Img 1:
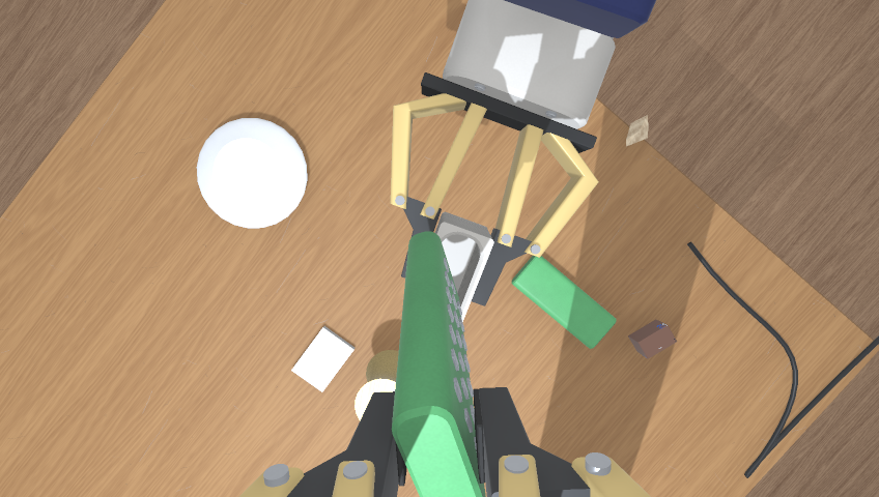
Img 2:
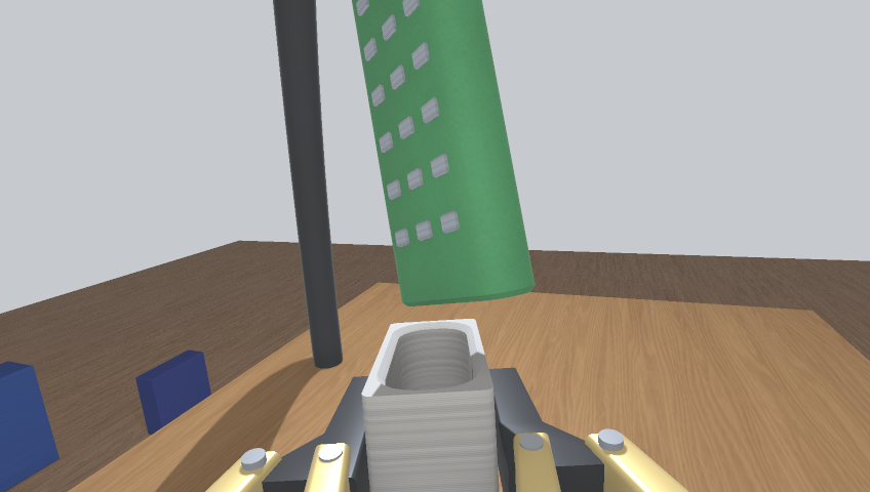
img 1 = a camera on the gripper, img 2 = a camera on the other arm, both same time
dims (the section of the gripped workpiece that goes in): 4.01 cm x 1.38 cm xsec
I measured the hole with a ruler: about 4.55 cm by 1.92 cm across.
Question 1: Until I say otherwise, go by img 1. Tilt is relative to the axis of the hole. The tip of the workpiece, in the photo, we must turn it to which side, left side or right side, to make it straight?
right
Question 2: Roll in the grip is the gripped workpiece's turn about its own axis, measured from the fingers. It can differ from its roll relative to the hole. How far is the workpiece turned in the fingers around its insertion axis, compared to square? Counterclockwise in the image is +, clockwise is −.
13°
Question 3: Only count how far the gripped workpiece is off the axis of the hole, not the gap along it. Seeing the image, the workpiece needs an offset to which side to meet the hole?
The right
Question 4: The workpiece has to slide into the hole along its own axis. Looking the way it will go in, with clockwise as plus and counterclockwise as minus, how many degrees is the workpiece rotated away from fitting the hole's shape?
-36°
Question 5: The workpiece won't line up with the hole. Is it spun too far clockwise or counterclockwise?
It's spun 36° too far counterclockwise.
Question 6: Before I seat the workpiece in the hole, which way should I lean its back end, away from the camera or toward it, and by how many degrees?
Toward the camera, by 11 degrees.
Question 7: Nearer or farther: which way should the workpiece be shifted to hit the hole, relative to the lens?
Farther
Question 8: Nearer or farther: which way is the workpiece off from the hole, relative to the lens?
Nearer
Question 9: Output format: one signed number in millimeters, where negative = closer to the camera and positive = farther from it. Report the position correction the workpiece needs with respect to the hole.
8
